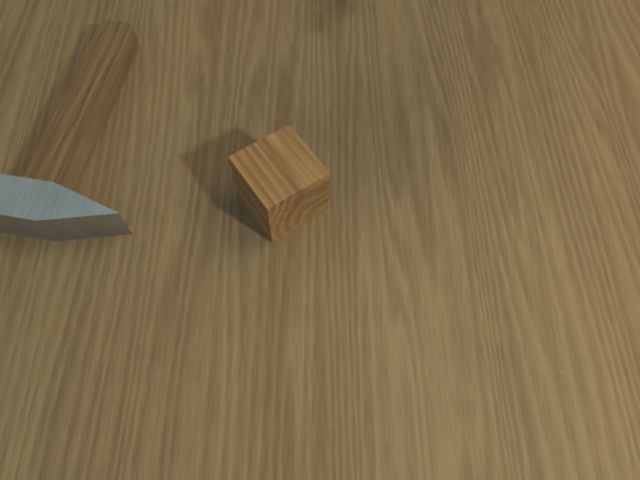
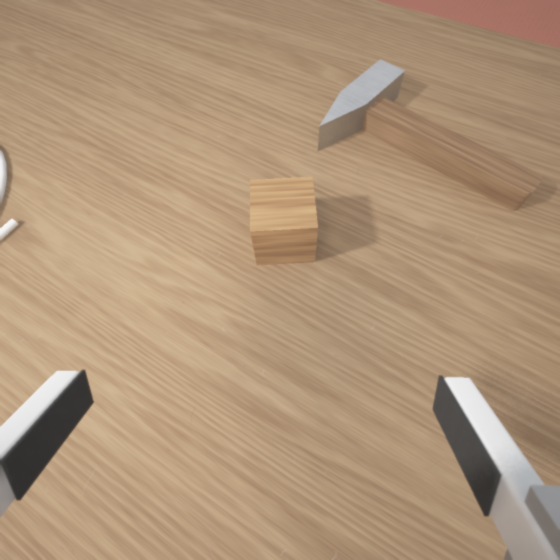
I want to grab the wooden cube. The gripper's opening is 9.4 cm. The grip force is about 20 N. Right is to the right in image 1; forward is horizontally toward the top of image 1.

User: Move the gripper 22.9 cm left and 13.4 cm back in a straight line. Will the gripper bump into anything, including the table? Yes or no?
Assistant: No
